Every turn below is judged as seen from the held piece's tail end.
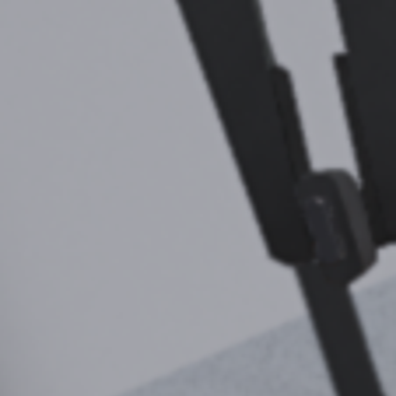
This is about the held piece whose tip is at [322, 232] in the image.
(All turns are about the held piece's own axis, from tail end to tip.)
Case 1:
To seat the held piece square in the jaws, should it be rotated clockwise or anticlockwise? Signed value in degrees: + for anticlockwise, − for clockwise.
4
